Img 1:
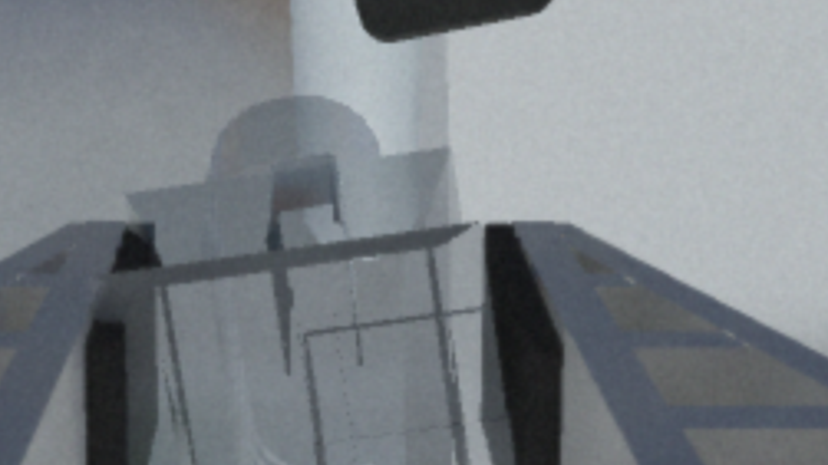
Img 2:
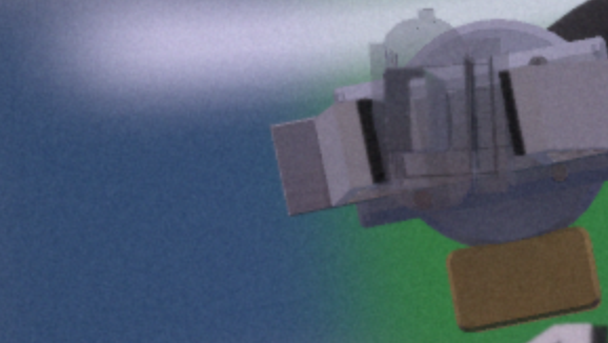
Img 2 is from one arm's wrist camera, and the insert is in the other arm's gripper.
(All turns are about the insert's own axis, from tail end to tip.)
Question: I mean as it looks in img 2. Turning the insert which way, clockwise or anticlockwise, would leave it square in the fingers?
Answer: Anticlockwise
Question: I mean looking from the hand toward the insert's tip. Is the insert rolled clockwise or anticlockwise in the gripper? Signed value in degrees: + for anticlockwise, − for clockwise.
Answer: 8
